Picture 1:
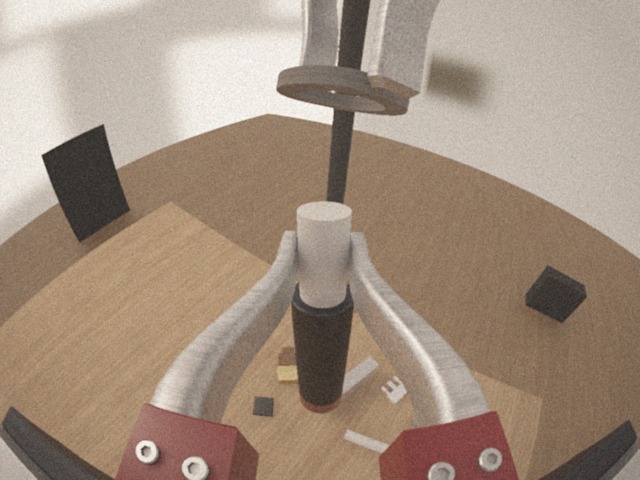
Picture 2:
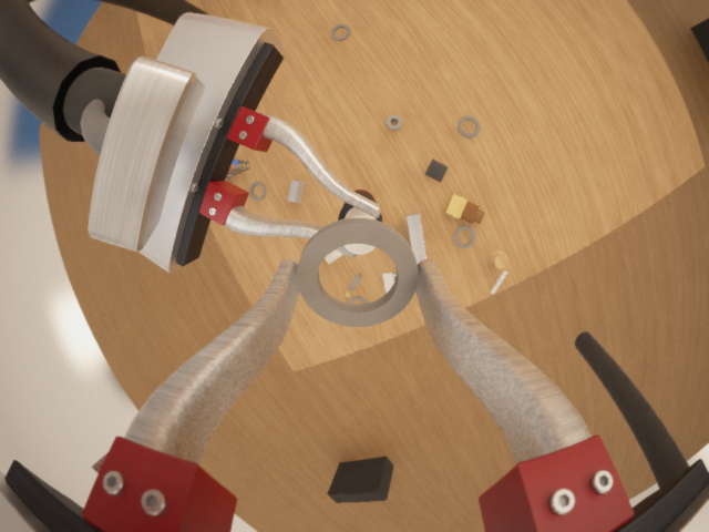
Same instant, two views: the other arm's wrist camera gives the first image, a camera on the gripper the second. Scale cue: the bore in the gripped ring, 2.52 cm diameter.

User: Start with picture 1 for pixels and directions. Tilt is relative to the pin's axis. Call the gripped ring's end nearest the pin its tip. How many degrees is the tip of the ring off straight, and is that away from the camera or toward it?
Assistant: 5°, toward the camera

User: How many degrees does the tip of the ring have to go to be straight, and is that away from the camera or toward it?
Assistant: 5°, away from the camera

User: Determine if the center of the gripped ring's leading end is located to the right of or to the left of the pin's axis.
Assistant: right

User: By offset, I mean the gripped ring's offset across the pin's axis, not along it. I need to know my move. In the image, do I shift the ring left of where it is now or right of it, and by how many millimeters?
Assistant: Left of it, 4.3 mm

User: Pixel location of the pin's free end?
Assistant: [324, 210]

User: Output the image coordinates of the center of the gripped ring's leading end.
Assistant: [341, 101]

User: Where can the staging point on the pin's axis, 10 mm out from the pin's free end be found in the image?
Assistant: [324, 178]

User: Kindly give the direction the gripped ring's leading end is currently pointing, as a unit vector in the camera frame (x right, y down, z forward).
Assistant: [-0.16, 0.92, 0.35]

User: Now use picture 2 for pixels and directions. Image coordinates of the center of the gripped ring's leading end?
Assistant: [357, 273]

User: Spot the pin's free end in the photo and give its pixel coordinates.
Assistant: [360, 235]

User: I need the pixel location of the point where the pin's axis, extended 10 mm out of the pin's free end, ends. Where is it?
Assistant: [360, 241]

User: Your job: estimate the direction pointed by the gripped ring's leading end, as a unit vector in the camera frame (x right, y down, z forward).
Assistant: [0.00, -0.47, 0.88]

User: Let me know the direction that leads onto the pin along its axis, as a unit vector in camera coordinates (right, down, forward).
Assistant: [0.01, -0.32, 0.95]

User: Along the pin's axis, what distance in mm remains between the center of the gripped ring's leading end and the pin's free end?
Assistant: 33.3 mm

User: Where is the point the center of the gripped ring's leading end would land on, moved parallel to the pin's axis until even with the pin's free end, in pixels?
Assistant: [358, 245]

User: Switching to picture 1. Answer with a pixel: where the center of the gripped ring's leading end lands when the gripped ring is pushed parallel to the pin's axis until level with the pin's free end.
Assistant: [338, 208]
